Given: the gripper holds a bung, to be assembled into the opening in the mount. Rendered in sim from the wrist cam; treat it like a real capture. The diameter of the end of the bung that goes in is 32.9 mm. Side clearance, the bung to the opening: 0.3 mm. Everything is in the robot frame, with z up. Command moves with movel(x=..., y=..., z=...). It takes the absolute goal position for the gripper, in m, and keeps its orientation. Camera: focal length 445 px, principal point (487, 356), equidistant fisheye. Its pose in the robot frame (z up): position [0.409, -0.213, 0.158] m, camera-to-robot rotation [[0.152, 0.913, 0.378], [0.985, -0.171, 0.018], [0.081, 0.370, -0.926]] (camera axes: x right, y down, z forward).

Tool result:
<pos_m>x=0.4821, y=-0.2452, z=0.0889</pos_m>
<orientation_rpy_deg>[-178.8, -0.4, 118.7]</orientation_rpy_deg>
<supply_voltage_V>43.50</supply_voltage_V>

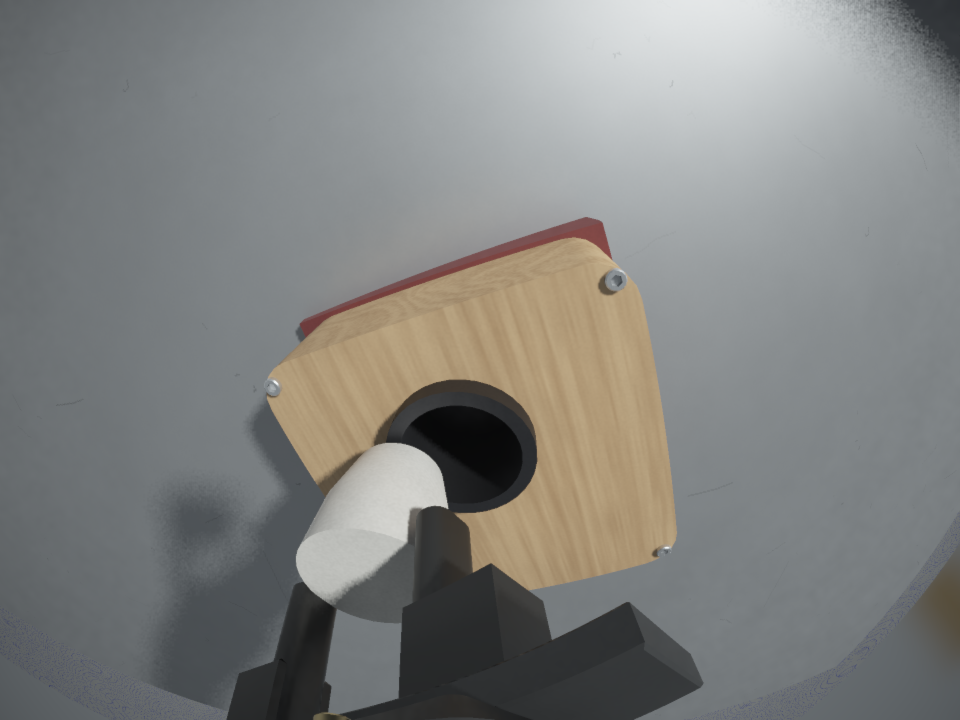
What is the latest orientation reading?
[-178.8, -0.4, 118.7]
